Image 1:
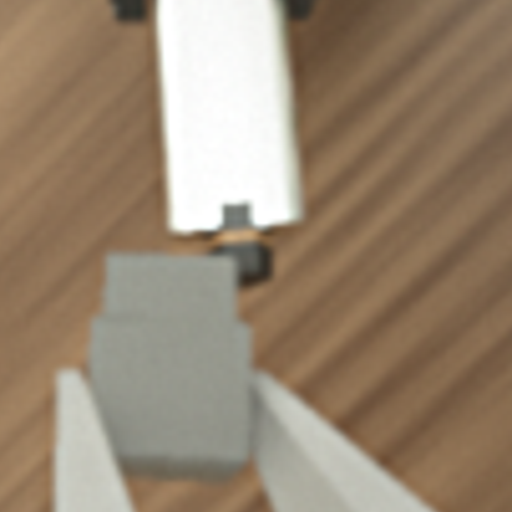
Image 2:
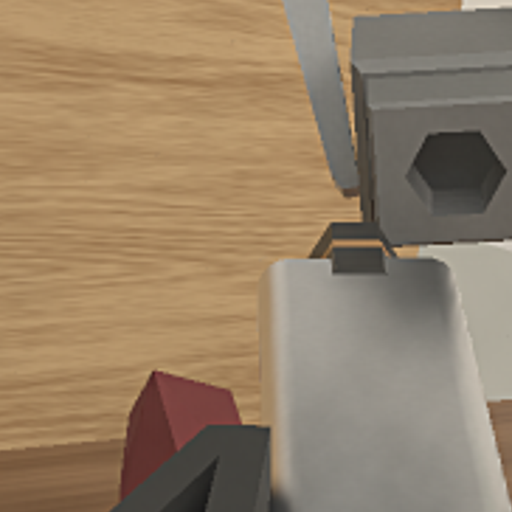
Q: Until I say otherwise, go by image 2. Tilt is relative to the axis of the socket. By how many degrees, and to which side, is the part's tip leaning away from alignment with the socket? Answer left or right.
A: 4 degrees, left
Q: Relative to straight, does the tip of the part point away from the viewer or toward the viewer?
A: toward
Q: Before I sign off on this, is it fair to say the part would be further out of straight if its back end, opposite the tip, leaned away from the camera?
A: Yes
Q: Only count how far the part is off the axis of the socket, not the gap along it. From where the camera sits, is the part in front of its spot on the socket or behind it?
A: behind
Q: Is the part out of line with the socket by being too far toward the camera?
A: No
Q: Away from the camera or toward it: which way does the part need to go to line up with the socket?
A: toward
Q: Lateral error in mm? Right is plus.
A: -9.0 mm
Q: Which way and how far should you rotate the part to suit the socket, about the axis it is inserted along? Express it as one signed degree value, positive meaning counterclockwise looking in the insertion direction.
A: +5°
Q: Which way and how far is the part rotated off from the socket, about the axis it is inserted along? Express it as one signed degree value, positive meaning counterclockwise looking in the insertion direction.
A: -5°
